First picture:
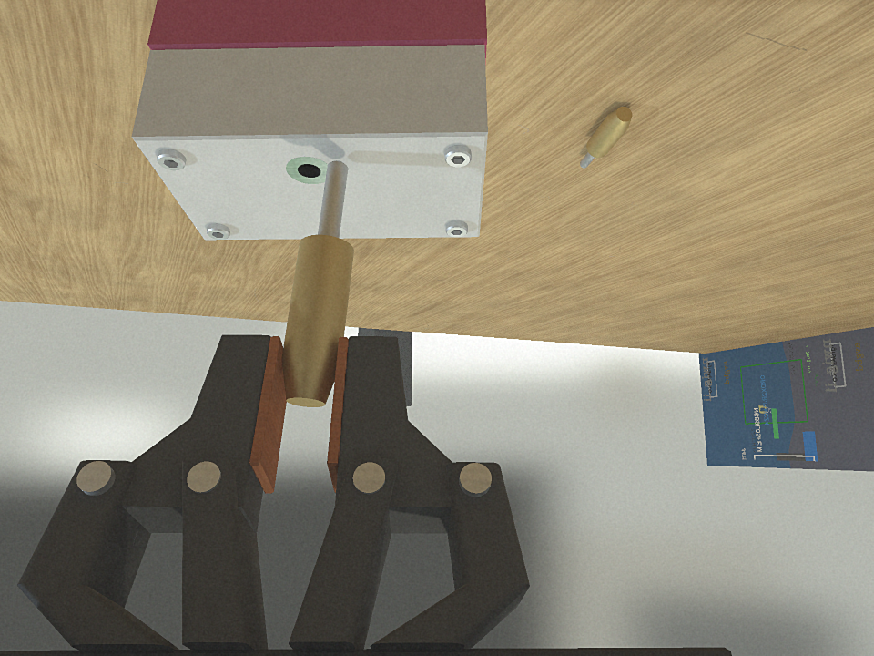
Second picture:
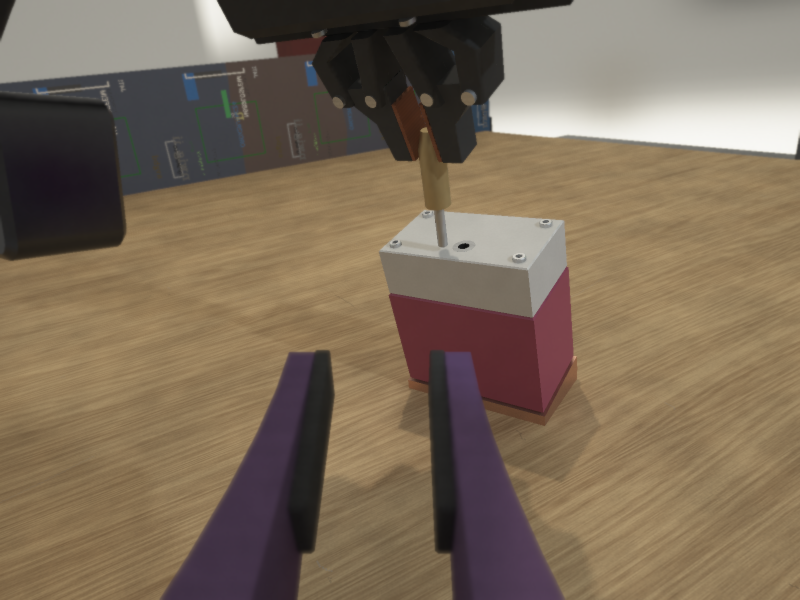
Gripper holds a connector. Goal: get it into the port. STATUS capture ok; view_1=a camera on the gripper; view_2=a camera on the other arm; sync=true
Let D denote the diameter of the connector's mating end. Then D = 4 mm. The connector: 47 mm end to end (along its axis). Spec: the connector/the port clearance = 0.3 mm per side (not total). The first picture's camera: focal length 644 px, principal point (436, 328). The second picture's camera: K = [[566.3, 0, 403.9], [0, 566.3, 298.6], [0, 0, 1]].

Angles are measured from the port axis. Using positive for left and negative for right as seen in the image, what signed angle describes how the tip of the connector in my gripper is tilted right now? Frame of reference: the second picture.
4°
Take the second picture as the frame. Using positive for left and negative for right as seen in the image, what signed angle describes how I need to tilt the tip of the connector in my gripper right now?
-4°
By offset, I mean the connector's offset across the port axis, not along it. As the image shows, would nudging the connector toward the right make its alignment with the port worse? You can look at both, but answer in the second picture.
No
